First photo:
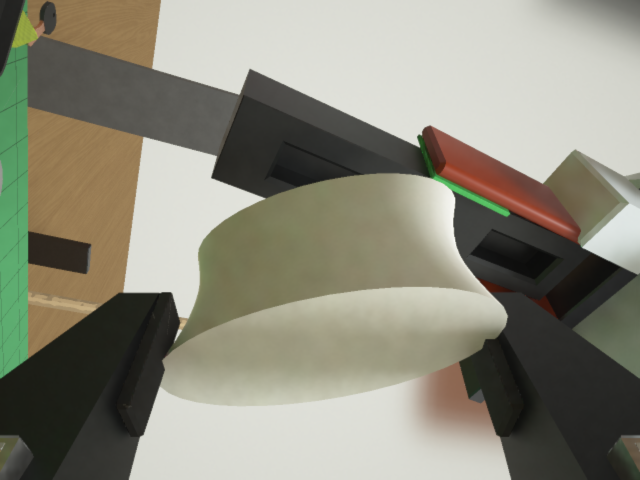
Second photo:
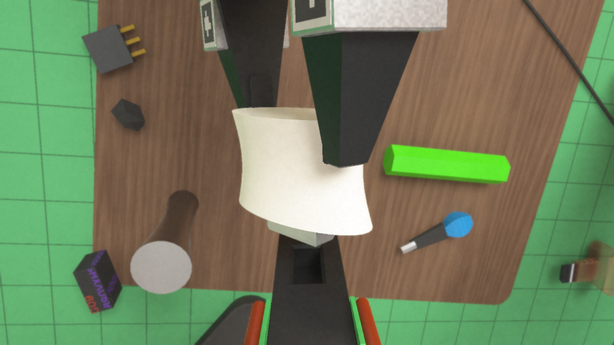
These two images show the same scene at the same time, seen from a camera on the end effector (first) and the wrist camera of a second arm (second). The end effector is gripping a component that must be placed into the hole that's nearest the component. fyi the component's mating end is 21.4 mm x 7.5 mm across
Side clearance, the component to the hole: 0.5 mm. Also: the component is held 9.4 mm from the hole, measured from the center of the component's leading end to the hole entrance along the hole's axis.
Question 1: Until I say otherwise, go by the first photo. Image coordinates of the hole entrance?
x=324, y=181
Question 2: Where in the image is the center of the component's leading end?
x=320, y=211
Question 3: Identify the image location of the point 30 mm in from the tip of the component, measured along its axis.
x=320, y=319
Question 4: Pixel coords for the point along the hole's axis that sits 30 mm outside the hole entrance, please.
x=333, y=273
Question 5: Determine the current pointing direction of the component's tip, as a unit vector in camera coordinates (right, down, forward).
[0.00, -0.61, 0.79]
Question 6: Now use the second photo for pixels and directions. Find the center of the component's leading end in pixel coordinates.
x=299, y=234
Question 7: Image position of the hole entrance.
x=307, y=262
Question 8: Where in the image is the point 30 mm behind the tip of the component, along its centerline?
x=295, y=135
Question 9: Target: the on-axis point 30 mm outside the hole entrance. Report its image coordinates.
x=303, y=169
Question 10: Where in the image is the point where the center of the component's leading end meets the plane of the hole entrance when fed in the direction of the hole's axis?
x=300, y=261
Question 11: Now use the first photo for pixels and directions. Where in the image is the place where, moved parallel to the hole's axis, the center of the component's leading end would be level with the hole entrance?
x=318, y=187
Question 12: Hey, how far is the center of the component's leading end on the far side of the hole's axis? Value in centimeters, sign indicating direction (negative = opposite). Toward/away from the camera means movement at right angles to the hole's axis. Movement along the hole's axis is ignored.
0.14
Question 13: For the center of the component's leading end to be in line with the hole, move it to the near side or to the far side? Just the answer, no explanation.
Near side
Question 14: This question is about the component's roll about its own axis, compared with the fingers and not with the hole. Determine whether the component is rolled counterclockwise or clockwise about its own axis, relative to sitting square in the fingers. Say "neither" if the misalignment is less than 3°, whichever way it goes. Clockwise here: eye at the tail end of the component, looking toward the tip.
Counterclockwise
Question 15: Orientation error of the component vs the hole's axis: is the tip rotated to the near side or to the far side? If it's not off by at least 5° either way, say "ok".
ok
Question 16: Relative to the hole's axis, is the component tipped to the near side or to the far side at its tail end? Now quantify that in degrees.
Near side, 1°
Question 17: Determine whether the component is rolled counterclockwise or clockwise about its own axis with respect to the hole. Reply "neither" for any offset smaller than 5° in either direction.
Counterclockwise
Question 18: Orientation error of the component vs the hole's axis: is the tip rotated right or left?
Right
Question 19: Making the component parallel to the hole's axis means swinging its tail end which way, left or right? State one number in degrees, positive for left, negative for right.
-3
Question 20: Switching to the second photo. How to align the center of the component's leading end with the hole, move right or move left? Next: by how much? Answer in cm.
Right, 0.19 cm
